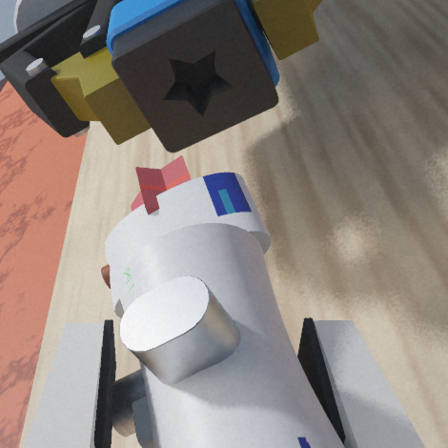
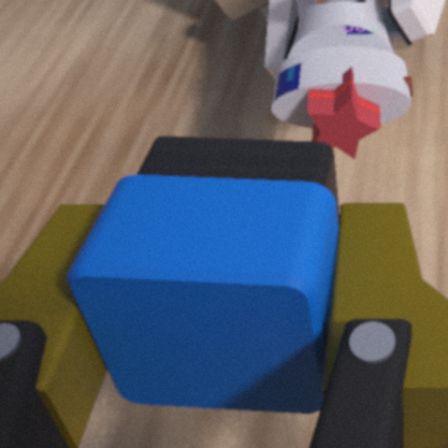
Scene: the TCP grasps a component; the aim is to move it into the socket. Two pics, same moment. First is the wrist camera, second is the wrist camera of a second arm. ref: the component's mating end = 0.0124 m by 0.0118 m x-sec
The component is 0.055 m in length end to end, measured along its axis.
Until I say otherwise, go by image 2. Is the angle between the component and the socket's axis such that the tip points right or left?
Right
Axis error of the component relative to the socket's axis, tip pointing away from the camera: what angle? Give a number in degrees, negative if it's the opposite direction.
-8
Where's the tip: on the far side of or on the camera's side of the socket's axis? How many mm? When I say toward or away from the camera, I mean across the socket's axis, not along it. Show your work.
Image 2: tip at (341, 131), socket at (254, 200)
Image 1: tip at (164, 185), socket at (196, 83)
Let g be the gap along the axis, d the offset away from image 2's camera, and s the offset to the right in image 2
s ≈ 9.9 mm
In image 2 it looks 14.8 mm out along the axis: 0.73 g - 0.68 d + 0.04 s = 14.8
In image 1 it looks 15.6 mm out along the axis: 0.44 g + 0.71 d + 0.54 s = 15.6
Solving: g = 21.0 mm, d = 1.4 mm
So: Far side, 1.4 mm
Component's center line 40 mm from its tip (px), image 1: (225, 392)
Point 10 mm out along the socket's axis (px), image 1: (199, 109)
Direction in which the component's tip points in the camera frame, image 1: [-0.17, -0.61, 0.78]
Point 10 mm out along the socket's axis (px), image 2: (269, 153)
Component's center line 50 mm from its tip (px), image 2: (342, 6)
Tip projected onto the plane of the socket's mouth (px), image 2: (321, 224)
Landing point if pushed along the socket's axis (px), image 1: (163, 121)
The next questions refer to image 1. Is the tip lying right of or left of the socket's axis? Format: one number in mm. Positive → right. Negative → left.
-6.6
